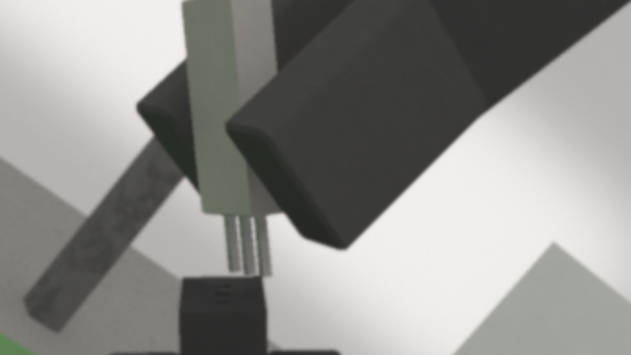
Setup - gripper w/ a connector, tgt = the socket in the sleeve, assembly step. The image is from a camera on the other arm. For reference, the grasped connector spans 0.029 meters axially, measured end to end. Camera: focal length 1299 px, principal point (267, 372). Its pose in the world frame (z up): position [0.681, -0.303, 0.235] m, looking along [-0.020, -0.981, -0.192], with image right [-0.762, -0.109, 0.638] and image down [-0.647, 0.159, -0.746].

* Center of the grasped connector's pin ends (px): (250, 274)
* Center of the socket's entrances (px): (222, 293)
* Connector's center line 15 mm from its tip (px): (236, 134)
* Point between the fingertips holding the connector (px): (231, 175)
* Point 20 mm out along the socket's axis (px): (219, 106)
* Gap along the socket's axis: 2.0 mm
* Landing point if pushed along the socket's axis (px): (250, 292)
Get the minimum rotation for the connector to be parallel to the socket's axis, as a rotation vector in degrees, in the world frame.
[-3, -5, 4]
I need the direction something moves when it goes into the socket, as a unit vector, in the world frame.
[-0.63, -0.14, -0.76]
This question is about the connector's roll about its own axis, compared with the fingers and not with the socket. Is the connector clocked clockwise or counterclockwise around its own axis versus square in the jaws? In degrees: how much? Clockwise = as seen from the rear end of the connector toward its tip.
0 degrees
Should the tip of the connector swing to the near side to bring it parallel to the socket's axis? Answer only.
No
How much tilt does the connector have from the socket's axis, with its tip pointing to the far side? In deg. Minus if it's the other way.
-5
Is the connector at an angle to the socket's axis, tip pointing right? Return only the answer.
Yes
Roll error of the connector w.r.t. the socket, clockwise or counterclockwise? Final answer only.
Counterclockwise
